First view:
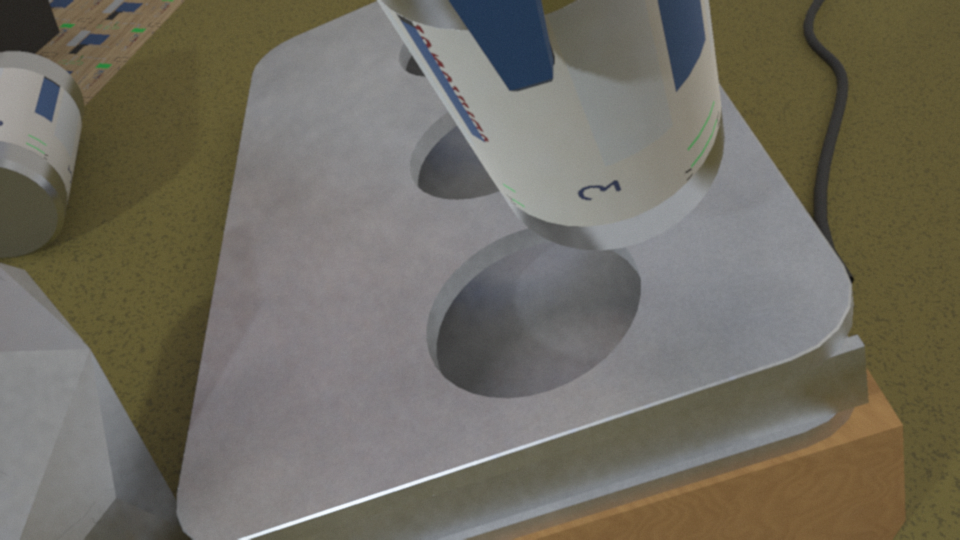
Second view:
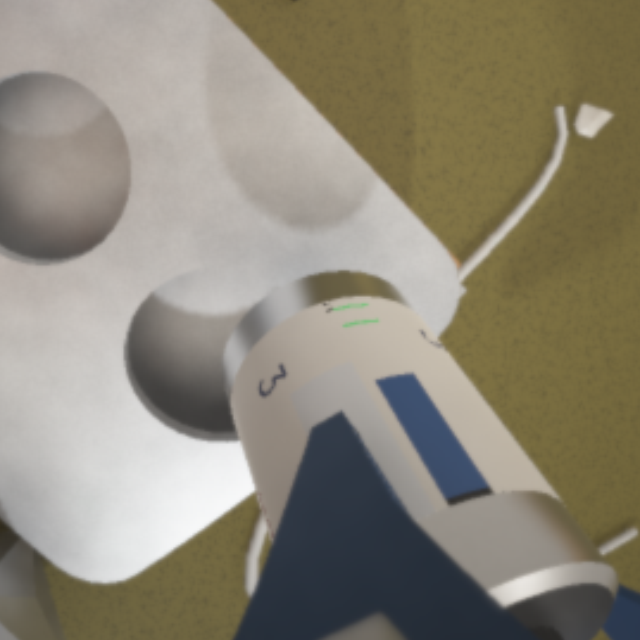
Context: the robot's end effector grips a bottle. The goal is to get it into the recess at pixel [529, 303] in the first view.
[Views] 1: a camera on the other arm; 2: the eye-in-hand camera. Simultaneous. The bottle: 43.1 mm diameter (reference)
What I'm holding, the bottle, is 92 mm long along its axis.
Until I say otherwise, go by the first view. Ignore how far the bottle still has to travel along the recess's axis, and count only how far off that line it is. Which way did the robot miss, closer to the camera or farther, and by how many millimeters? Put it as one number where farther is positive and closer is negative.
-5.8 mm
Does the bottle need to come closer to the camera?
No.
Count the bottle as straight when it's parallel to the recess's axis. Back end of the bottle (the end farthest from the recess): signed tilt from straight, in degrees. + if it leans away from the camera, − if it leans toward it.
-20°
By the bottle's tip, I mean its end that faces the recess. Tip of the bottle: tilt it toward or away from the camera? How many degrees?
Toward, 20°
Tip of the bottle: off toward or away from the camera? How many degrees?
Away, 20°
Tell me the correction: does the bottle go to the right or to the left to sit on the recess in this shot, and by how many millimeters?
To the left, 27.2 millimeters
